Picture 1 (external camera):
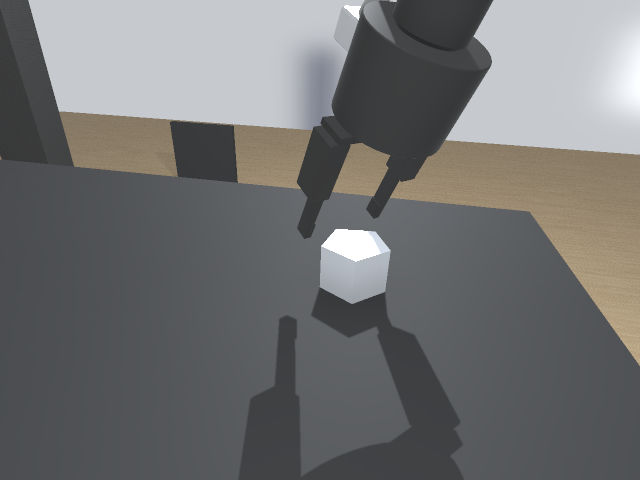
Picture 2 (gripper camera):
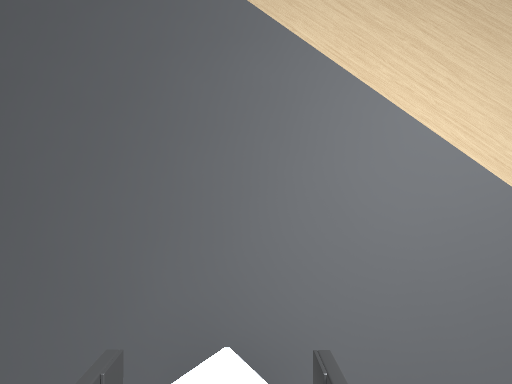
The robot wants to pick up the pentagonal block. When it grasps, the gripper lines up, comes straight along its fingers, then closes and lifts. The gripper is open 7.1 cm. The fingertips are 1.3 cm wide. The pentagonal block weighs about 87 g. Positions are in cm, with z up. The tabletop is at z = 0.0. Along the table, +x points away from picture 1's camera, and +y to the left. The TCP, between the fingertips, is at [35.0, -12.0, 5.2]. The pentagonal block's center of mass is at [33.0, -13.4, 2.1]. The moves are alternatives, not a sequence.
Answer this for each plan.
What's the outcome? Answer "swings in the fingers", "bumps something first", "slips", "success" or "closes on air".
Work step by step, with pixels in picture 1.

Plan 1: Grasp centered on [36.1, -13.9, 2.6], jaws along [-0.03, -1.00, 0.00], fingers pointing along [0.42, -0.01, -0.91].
Open fingertips: [320, 240] and [394, 243]
Their height above the table: 2.6 cm
Way in: clear.
The fingers overlap it by 2.1 cm from their tips.
Width at the pads: 3.9 cm
Once gripped, the pads press on it about 20° from head-on.
Weight: about 87 g
Center of mass: [353, 263]
The pads can hold that.
Answer: success

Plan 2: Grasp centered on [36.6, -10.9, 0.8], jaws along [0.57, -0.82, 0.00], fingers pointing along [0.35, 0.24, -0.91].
Open fingertips: [294, 265] and [353, 246]
Their height above the table: 0.8 cm
Way in: clear.
The fingers overlap it by 4.1 cm from their tips.
They meet a corner or a slope.
That's too steep for friction to hold.
Answer: slips

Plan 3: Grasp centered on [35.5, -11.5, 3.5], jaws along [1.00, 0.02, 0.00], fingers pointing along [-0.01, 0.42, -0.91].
Open fingertips: [331, 220] and [335, 256]
Their height above the table: 3.5 cm
Way in: a finger hits the pentagonal block at [347, 249].
Answer: bumps something first

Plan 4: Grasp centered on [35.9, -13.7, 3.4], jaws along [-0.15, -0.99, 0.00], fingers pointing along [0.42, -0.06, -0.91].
Open fingertips: [318, 232] and [393, 239]
Their height above the table: 3.4 cm
Way in: clear.
The fingers overlap it by 1.2 cm from their tips.
Width at the pads: 4.0 cm
Once gripped, the pads press on it about 20° from head-on.
Weight: about 87 g
Center of mass: [353, 263]
The pads can hold that.
Answer: success

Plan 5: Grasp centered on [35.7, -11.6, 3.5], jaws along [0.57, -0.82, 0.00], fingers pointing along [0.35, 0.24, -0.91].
Open fingertips: [301, 245] and [362, 227]
Their height above the table: 3.5 cm
Way in: clear.
The fingers overlap it by 1.1 cm from their tips.
They meet a corner or a slope.
That's too steep for friction to hold.
Answer: slips
